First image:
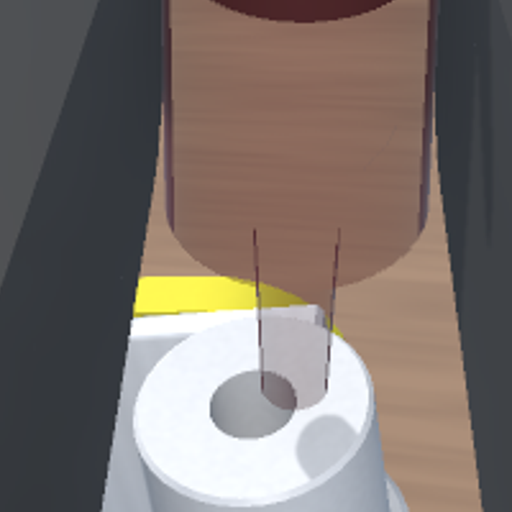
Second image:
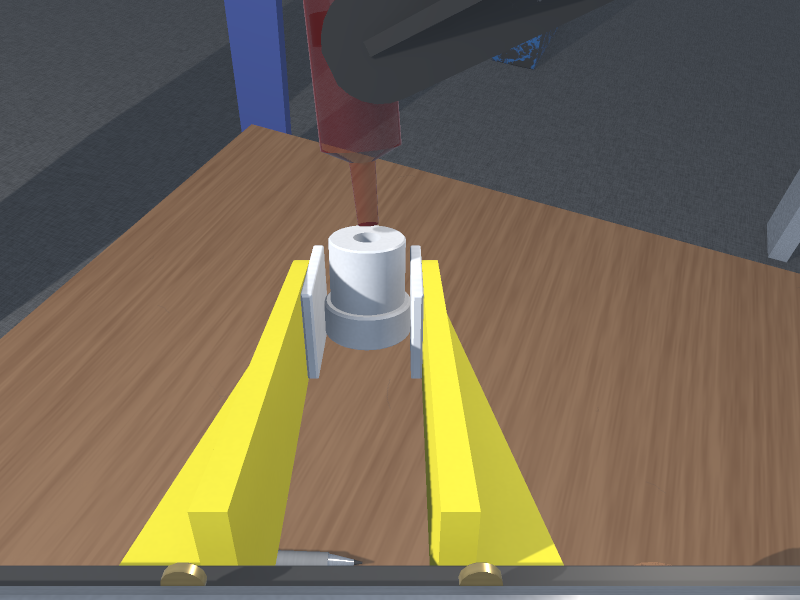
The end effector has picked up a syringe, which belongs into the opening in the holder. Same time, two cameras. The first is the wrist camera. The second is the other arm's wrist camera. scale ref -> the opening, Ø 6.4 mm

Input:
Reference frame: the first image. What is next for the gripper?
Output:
Swing the syringe's rear end 7 degrees left and 4 degrees to the near side, pivoting on its leading end. Move the syringe 3.1 mm left and 0.8 mm to the far side. Then slide it straight in.
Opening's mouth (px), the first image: [253, 404]
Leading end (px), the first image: [294, 386]
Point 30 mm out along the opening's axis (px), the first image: [200, 103]
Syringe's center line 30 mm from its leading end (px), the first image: [299, 54]
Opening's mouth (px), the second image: [367, 237]
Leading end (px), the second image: [368, 224]
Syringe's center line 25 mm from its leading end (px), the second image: [357, 111]
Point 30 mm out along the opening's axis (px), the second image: [365, 100]
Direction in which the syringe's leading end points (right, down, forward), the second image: [0.08, 0.94, 0.34]
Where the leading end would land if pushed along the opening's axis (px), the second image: [368, 232]
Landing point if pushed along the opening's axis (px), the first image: [297, 404]
